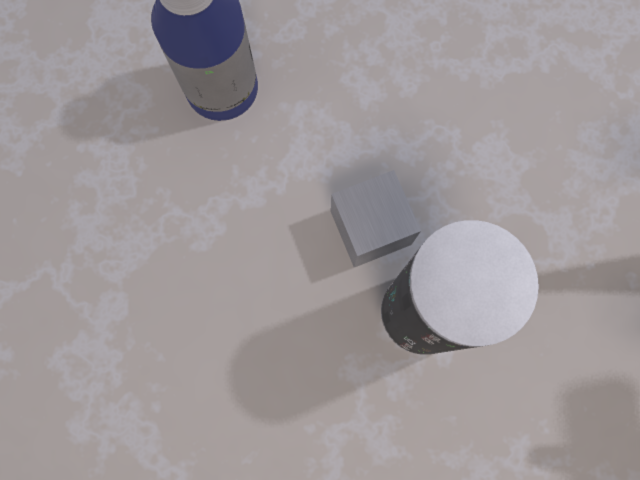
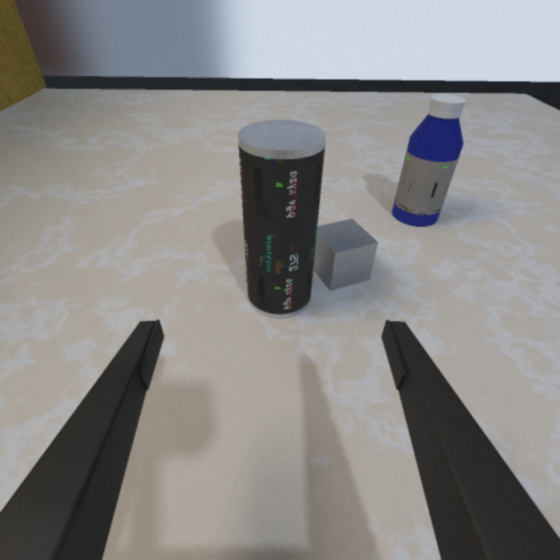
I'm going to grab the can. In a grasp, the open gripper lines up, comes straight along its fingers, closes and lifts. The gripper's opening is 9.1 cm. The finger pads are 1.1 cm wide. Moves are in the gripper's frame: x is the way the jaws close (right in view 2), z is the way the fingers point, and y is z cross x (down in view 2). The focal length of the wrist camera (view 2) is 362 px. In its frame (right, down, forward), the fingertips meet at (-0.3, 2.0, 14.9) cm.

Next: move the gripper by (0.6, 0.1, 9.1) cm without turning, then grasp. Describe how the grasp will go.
The fingers miss it, and close on air.

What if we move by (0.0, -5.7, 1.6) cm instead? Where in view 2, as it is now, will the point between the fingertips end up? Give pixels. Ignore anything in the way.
(273, 179)

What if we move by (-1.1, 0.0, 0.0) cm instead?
(246, 327)

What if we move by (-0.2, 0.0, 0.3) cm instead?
(267, 322)
